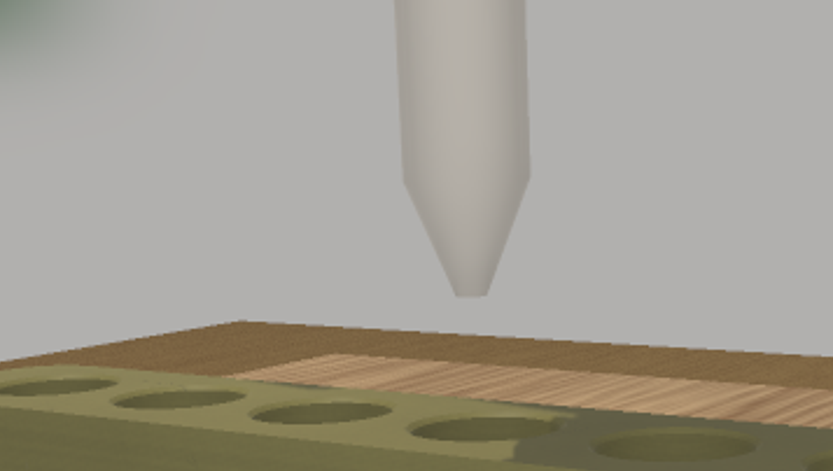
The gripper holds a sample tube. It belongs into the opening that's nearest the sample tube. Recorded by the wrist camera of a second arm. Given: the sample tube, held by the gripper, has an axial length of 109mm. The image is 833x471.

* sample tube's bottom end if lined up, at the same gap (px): [481, 297]
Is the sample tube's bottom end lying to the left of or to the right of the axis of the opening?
left
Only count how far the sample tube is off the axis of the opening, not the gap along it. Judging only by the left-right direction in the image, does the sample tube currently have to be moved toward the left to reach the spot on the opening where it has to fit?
No
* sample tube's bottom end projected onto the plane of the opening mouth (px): [476, 422]
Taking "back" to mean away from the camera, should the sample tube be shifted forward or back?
forward
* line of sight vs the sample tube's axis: 84 degrees
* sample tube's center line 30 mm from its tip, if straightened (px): [463, 74]
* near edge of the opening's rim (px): [486, 440]
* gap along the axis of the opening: 18 mm
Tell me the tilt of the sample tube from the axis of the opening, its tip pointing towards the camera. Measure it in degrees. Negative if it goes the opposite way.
0
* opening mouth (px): [485, 425]
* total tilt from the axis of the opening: 0 degrees
